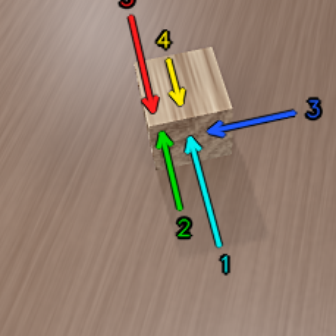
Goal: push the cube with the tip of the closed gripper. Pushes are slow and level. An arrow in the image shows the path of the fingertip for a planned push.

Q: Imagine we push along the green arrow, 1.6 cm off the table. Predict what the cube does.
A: It slides, and turns clockwise by about 25° (seen from above).
